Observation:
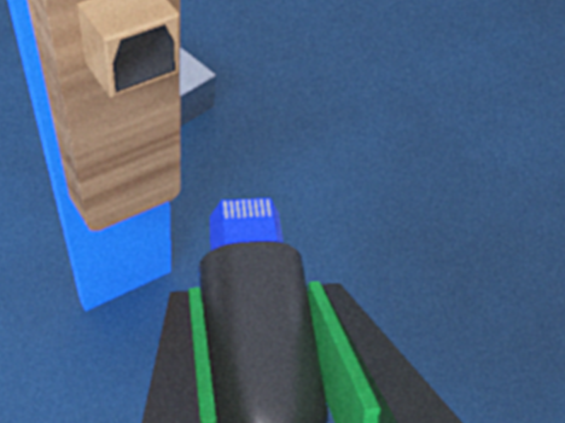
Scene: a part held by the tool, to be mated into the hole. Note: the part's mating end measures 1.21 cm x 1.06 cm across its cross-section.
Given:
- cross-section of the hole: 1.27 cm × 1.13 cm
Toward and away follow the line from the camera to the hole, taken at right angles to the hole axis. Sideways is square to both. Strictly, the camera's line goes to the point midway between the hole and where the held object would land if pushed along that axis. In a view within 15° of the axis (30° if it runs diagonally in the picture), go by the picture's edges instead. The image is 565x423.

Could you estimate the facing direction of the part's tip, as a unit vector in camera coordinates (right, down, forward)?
[-0.06, -0.84, 0.55]
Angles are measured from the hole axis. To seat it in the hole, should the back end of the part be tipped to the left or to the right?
right
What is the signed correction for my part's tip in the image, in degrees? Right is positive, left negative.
-23.6°
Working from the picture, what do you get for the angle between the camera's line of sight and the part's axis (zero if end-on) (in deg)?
53.3
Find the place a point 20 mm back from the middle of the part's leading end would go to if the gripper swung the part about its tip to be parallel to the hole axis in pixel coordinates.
[308, 302]
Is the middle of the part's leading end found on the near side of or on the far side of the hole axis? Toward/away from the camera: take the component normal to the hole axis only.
Far side
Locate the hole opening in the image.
[144, 57]
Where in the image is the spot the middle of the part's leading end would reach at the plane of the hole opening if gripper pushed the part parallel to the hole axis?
[145, 87]
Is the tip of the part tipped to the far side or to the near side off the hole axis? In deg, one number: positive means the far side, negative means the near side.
12.0
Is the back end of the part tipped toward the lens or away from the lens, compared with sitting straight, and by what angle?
Toward the lens, 12.0°
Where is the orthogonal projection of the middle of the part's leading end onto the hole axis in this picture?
[247, 189]
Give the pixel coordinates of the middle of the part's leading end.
[244, 217]
